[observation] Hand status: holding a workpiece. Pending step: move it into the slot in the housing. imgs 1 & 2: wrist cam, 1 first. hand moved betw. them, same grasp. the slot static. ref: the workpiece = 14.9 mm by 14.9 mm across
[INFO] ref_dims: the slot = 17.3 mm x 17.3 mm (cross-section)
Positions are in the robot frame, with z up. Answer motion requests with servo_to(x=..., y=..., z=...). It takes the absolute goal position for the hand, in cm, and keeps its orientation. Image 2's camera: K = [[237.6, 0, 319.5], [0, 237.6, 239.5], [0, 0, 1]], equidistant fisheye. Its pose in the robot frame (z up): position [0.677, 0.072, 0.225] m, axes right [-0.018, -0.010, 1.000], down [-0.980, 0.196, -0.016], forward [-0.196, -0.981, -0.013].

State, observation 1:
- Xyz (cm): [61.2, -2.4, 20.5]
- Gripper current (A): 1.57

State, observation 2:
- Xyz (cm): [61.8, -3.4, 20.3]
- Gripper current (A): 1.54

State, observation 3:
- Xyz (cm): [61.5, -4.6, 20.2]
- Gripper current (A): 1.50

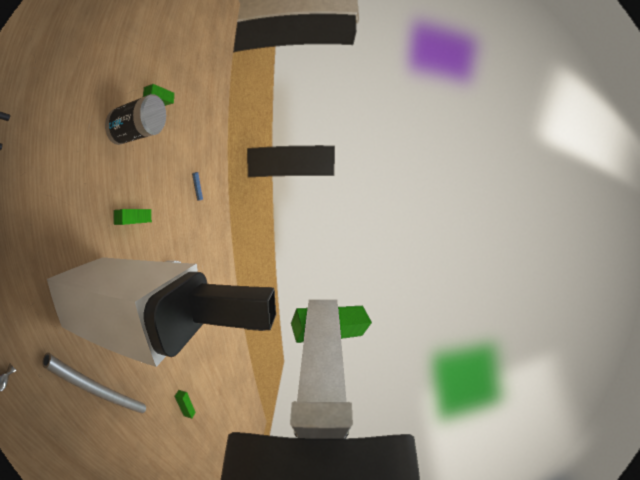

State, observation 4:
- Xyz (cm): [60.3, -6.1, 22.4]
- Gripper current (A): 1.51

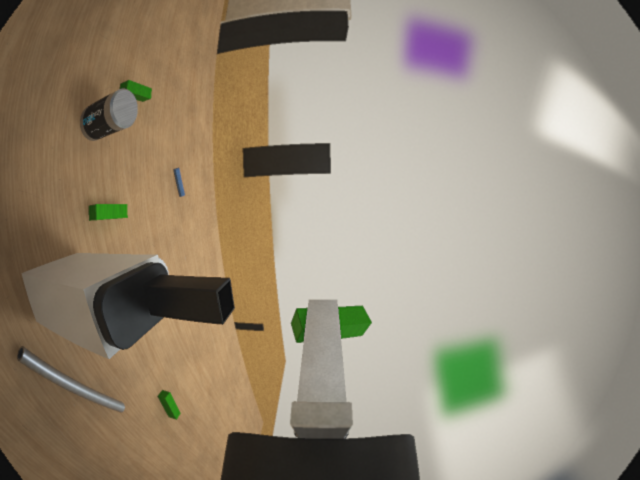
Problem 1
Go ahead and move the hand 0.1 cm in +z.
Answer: servo_to(x=60.3, y=-6.1, z=22.5)
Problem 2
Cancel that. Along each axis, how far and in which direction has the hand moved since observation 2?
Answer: [-1.5, -2.7, 2.1]
